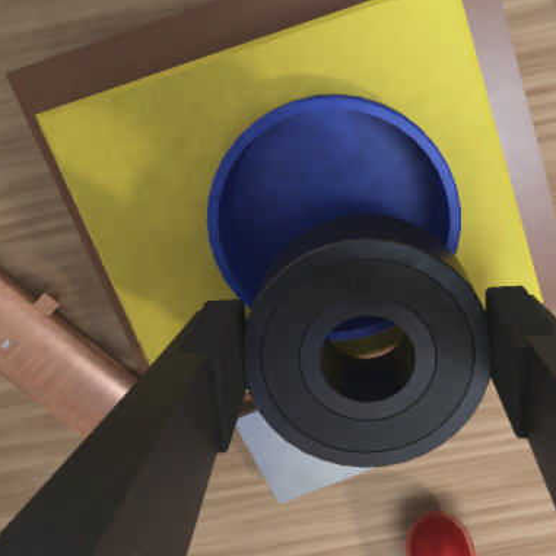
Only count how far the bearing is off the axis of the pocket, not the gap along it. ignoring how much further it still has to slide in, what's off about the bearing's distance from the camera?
it's too far

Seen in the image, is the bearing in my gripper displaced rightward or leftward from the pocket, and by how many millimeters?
Rightward, 5.9 mm

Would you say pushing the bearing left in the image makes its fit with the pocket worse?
No
